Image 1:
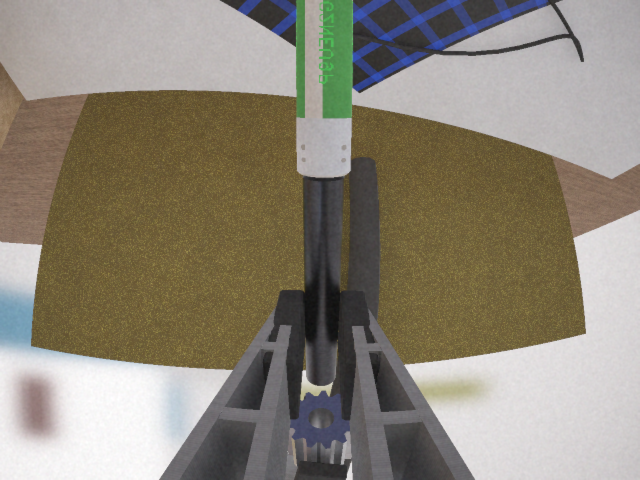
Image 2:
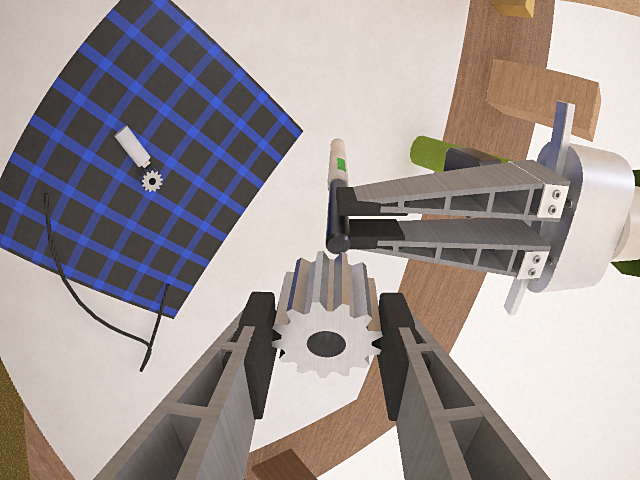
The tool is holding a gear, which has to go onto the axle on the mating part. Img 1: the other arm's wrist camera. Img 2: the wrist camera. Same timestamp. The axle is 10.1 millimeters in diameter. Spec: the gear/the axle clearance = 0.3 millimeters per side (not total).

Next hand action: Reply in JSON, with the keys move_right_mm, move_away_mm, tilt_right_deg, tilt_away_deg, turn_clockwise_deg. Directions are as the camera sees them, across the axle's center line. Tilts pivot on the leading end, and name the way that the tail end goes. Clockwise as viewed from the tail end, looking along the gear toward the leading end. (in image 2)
{"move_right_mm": 2.7, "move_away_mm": -0.4, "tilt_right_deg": 0, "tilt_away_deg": 0, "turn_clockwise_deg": 0}
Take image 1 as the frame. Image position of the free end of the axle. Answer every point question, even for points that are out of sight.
(320, 377)
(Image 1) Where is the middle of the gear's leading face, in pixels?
(321, 417)
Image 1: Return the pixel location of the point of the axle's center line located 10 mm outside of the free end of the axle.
(320, 395)
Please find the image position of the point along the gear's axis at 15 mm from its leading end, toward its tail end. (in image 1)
(320, 436)
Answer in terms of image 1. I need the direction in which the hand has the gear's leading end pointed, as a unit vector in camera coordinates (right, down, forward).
[0.00, -0.91, -0.42]
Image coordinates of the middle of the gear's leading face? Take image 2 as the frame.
(328, 290)
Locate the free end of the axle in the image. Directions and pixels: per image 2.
(337, 245)
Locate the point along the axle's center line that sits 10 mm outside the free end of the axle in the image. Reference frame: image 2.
(337, 258)
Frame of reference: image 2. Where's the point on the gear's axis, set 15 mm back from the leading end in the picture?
(327, 322)
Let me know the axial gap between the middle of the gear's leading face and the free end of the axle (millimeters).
28.6
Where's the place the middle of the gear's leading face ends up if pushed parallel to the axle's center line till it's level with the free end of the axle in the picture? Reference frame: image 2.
(330, 246)
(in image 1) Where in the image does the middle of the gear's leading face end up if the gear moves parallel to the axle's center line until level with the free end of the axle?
(322, 371)
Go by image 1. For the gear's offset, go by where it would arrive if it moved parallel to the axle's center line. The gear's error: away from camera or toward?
Away from the camera.
